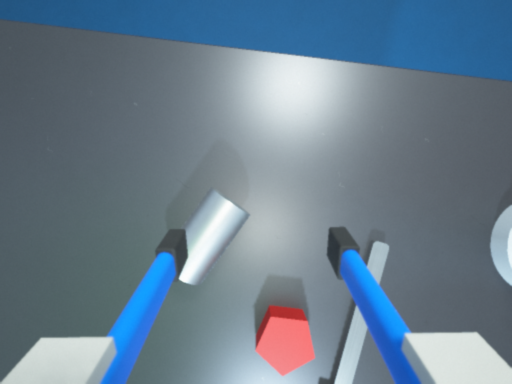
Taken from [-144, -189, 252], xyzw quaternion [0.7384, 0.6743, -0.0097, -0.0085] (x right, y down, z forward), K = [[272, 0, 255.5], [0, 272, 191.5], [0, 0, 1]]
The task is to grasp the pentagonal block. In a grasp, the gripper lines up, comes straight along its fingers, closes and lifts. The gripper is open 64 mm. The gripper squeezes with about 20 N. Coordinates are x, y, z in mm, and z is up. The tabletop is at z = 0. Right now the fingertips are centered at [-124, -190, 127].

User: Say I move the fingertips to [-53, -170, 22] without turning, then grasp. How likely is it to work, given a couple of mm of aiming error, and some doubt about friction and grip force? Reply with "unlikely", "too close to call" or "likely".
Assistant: unlikely

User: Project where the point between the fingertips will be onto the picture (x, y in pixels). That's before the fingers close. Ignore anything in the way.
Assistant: [289, 305]

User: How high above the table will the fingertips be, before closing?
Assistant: 22 mm
